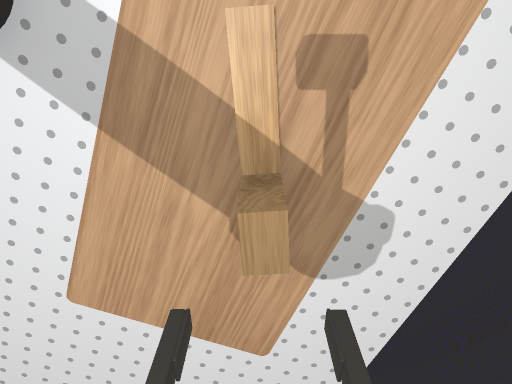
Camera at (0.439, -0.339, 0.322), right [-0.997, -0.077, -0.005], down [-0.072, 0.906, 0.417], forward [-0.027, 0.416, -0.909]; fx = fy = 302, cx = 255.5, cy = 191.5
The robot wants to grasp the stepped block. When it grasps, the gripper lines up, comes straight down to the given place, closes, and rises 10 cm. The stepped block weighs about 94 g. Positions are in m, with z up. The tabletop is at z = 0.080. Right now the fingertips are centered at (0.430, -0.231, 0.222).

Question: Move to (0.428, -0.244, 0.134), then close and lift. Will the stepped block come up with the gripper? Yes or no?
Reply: Yes

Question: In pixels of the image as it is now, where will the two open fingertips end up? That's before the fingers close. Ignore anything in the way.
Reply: (218, 203) and (304, 203)
